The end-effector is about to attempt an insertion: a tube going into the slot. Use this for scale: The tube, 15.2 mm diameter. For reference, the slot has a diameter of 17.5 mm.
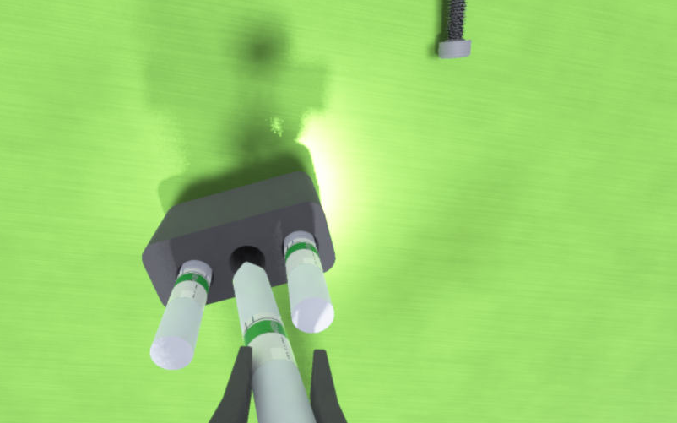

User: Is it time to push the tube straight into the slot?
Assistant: Not yet. Tilt the tube's tail end 9° left, pivoting on its tip. Then slide it straight in.
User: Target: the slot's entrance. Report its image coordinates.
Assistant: (247, 262)
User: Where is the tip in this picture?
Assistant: (246, 265)
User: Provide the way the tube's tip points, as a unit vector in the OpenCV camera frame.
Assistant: [-0.24, -0.38, 0.89]
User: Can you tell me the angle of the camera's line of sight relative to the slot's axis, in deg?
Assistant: 28°
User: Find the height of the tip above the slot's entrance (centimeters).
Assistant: 0.3 cm
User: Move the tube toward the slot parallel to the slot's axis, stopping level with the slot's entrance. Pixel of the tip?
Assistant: (246, 262)
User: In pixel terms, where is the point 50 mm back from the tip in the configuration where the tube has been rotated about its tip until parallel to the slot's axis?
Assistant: (241, 332)
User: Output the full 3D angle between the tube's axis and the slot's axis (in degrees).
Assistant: 9°
